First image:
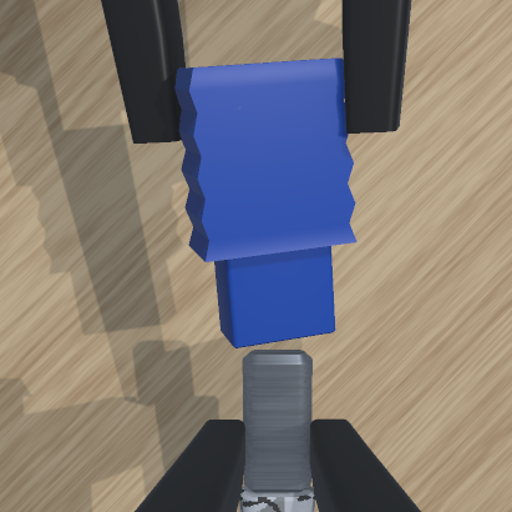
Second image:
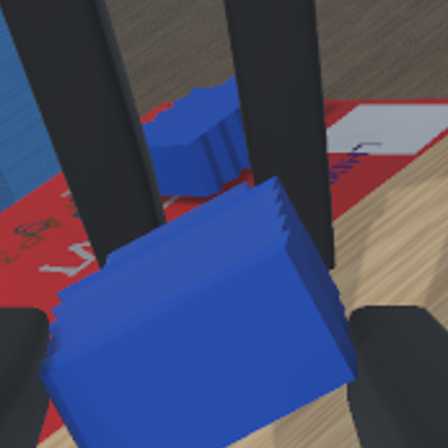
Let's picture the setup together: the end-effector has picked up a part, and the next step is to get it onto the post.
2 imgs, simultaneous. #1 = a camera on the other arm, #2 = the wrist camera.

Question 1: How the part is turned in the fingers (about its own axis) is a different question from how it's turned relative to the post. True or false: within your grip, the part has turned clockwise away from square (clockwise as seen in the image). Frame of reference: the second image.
False

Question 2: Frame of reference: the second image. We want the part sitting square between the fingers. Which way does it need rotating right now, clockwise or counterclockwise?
It needs rotating clockwise, by 28.3°.

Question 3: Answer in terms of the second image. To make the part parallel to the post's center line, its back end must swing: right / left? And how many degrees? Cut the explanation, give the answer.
3.1° left

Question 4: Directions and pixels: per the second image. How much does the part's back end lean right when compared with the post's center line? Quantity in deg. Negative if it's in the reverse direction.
3.1

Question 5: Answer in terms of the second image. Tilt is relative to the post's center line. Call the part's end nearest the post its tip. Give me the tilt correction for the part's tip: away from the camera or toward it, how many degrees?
Toward the camera, 2.4°

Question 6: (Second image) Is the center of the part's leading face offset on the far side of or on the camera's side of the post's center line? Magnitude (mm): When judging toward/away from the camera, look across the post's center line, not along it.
10.0 mm to the camera's side

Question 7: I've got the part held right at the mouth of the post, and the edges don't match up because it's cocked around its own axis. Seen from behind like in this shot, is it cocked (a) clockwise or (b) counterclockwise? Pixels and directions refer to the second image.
b
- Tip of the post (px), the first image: (277, 352)
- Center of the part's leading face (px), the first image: (277, 331)
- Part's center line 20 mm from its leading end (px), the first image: (269, 215)
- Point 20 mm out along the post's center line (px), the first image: (277, 245)
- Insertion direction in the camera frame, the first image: [0.00, 0.96, 0.27]
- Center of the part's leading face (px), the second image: (198, 259)
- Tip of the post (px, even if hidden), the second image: (221, 333)
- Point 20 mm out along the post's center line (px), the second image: (212, 391)
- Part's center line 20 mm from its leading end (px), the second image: (198, 305)
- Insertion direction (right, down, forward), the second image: [0.04, -0.13, 0.99]
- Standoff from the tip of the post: 7.3 mm
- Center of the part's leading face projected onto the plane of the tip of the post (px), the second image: (202, 242)
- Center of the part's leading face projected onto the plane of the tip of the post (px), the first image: (277, 372)

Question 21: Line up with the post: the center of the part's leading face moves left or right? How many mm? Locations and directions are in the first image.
0.0 mm

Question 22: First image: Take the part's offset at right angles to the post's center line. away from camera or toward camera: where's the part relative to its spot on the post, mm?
toward camera, 10.8 mm

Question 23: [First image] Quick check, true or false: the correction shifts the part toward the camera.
False
